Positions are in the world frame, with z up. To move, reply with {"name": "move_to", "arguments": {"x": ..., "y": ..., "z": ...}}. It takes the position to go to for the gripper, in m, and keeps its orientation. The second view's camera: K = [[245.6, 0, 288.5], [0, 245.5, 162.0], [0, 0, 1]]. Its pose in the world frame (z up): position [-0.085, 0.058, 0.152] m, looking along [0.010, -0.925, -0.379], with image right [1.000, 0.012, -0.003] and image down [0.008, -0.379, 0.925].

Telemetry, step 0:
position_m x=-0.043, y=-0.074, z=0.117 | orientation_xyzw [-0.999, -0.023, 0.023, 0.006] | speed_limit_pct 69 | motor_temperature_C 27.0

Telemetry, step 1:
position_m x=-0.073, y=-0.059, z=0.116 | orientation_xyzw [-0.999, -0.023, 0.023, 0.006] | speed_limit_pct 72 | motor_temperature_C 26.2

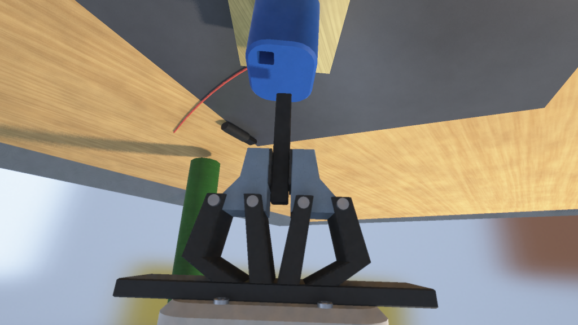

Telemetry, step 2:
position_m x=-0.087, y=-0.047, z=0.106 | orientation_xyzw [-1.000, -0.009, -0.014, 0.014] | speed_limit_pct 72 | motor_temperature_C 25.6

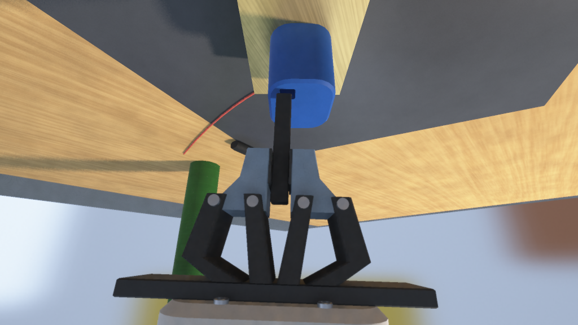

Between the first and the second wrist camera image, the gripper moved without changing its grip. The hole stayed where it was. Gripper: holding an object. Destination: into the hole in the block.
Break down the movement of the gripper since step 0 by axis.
x=-0.044, y=0.027, z=-0.011

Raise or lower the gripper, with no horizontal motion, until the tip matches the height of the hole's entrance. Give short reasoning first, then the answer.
Now at x=-0.087, y=-0.047, z=0.106
Move by x=0.000, y=0.000, z=-0.002
x: -0.087 + 0.000 = -0.087
y: -0.047 + 0.000 = -0.047
z: 0.106 - 0.002 = 0.104
=> {"name": "move_to", "arguments": {"x": -0.087, "y": -0.047, "z": 0.104}}
